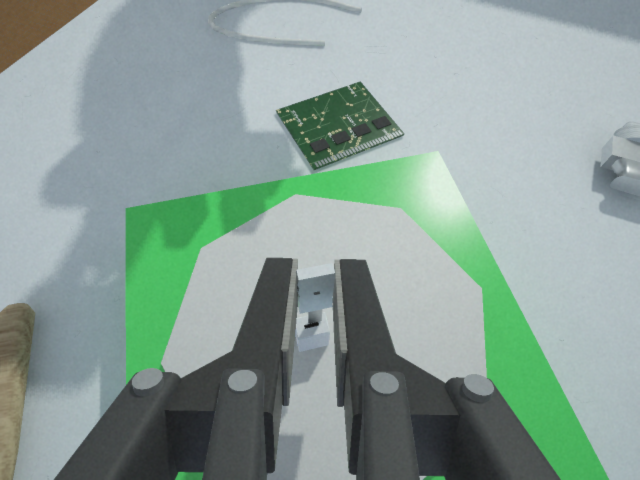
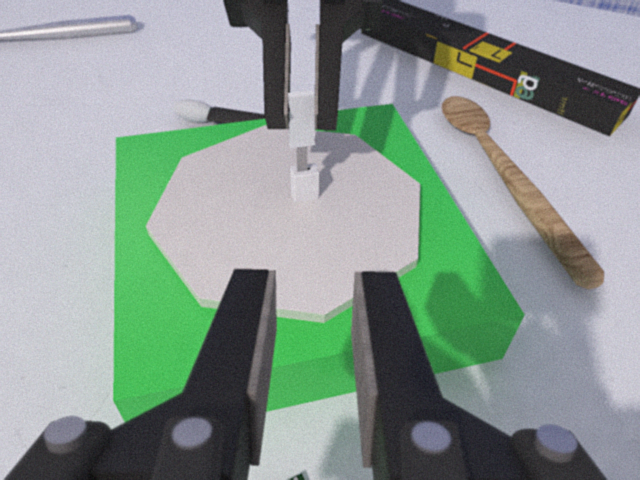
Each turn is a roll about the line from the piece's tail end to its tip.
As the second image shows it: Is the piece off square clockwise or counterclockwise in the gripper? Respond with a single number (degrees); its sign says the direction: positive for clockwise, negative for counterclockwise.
-13

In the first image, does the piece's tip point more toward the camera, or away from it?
away
